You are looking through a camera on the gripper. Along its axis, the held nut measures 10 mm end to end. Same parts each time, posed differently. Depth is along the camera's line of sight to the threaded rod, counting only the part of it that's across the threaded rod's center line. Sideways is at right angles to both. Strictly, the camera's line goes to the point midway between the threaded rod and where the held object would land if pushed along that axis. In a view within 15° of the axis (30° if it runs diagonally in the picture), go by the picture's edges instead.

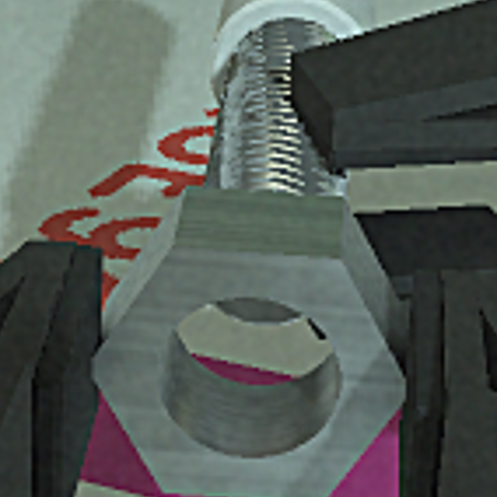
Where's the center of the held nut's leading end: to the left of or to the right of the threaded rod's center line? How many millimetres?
0.0 mm
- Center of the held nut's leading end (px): (258, 310)
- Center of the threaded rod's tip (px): (265, 261)
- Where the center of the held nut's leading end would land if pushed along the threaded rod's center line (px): (265, 261)

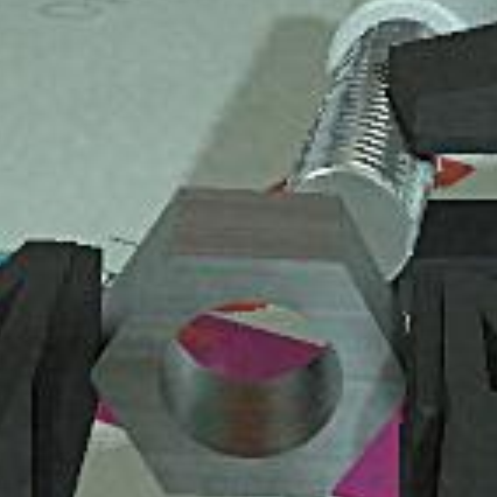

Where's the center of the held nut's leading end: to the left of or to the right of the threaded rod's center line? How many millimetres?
4.3 mm left
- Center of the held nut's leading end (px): (253, 306)
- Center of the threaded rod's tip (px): (342, 232)
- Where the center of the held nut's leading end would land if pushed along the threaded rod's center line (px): (303, 192)

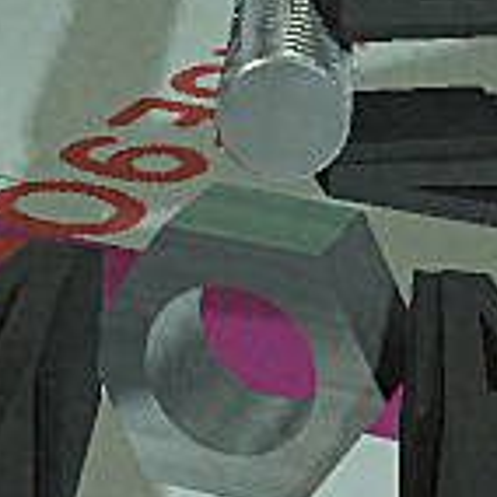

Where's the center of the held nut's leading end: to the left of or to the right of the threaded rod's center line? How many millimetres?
1.8 mm right
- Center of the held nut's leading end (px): (279, 318)
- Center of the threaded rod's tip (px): (281, 120)
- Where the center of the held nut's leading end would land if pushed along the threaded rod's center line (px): (299, 152)

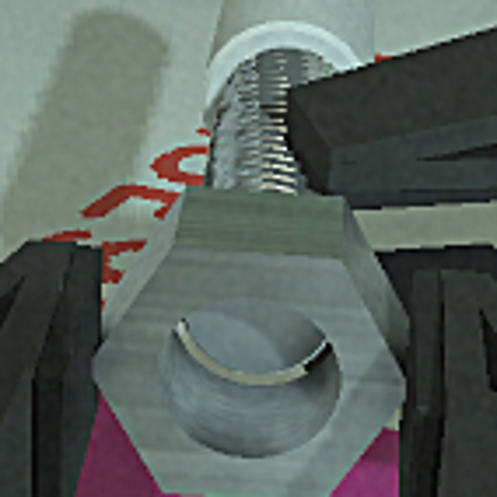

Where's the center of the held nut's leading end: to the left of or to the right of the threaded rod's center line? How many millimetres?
0.0 mm
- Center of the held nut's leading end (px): (258, 310)
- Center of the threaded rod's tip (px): (258, 308)
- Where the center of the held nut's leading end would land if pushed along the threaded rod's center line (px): (258, 309)

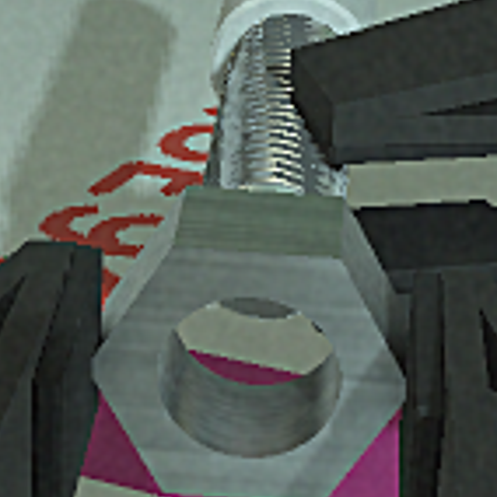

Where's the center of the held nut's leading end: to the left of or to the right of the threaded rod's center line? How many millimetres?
0.1 mm right
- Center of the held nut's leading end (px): (258, 310)
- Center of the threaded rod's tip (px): (265, 255)
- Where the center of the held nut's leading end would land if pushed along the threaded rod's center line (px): (266, 256)
